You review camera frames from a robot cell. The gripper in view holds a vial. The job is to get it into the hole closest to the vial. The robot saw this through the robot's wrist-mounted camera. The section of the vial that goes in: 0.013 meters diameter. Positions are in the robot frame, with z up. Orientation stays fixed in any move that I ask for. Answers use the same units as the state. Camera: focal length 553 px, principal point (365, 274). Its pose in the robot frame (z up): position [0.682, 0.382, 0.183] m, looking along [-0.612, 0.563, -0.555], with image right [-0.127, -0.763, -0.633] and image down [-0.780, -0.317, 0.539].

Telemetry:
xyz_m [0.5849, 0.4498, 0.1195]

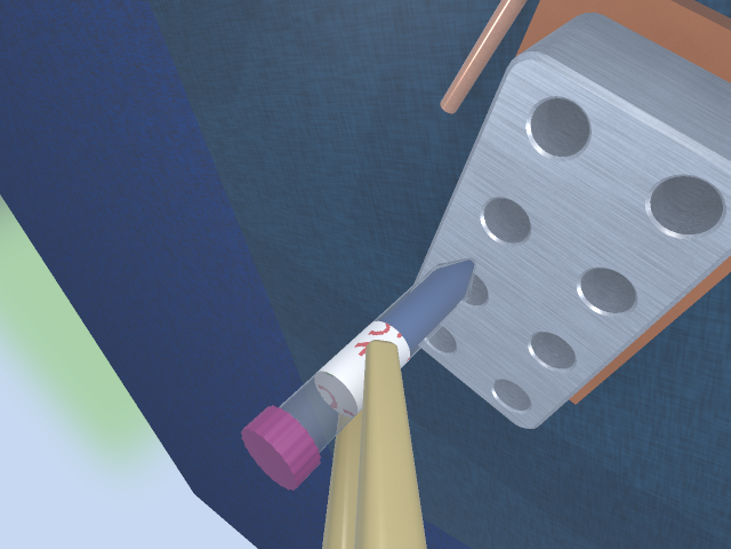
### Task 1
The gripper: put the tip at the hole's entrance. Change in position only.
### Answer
[-0.0031, 0.0039, -0.0269]

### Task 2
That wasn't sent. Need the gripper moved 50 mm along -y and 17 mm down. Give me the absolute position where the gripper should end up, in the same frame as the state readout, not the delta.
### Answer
[0.5849, 0.3998, 0.1025]
